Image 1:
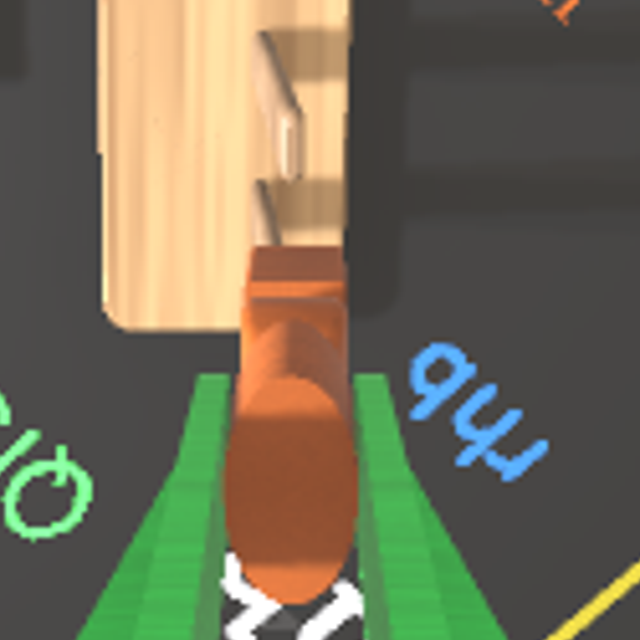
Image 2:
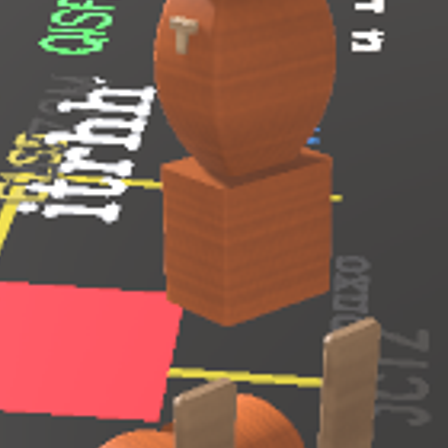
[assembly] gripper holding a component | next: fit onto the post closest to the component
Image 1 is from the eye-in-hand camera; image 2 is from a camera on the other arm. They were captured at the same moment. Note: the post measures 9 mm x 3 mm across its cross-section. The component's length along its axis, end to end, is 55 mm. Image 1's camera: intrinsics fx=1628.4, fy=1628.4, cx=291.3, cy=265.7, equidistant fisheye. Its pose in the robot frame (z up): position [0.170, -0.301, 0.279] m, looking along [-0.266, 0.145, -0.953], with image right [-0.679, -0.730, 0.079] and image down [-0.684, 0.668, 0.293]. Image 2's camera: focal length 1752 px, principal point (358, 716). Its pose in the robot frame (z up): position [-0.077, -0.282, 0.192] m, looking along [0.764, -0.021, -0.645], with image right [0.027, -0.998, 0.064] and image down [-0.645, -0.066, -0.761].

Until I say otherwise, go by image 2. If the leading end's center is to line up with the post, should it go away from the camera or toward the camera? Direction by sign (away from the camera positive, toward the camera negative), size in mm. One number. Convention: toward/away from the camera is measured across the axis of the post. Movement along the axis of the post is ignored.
-5
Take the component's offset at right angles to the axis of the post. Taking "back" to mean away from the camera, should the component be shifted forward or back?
forward
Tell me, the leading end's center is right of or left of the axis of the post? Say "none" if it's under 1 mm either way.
right
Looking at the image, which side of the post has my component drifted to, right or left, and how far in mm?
Right, 5 mm
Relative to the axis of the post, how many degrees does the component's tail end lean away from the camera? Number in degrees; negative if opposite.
5
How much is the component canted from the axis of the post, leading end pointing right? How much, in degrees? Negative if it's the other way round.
2
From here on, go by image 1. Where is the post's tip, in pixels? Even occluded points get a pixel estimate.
(289, 340)
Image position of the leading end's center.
(296, 314)
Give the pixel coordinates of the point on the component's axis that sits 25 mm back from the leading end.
(294, 382)
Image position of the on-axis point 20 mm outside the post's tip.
(303, 398)
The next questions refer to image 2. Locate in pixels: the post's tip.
(205, 388)
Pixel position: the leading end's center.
(249, 296)
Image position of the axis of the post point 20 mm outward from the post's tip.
(207, 232)
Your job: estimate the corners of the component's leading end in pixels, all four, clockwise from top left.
(163, 301), (269, 266), (332, 291), (227, 328)
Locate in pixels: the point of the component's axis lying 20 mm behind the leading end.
(247, 126)
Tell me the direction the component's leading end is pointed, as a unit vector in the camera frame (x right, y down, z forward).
[-0.03, 0.82, 0.57]
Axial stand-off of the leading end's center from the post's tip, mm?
10 mm
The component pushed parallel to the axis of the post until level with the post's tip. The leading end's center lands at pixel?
(247, 370)
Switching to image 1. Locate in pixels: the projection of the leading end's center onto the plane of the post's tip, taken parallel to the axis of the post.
(289, 289)
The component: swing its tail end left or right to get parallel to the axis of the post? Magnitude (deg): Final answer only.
right, 5°
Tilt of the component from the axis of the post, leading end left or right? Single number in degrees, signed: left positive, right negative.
-5
